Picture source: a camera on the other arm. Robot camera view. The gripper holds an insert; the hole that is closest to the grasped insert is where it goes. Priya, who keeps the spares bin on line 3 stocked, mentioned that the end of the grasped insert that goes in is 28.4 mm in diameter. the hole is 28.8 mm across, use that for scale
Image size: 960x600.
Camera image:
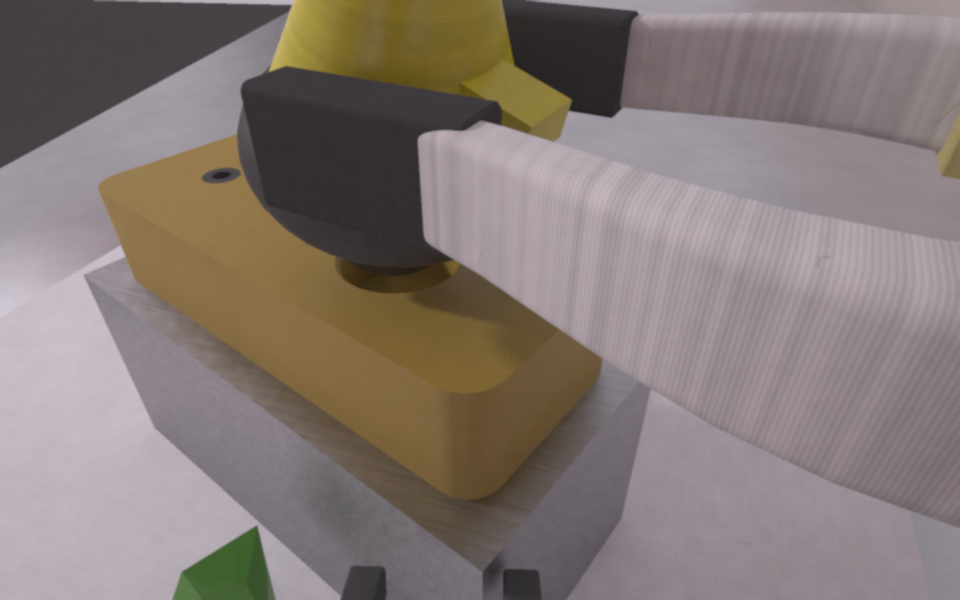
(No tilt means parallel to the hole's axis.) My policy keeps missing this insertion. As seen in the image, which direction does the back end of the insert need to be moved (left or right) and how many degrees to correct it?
Left, 7 degrees
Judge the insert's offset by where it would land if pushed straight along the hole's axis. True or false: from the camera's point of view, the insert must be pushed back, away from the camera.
True
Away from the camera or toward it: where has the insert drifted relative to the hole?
Toward it
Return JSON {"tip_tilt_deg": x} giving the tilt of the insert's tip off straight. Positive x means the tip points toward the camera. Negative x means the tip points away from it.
{"tip_tilt_deg": -17}
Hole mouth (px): (400, 256)
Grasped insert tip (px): (390, 230)
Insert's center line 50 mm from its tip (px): (403, 15)
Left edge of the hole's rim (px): (339, 261)
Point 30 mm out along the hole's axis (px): (388, 135)
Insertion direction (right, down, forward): [0.00, 0.81, 0.59]
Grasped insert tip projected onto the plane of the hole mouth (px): (393, 264)
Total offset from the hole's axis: 3.8 mm
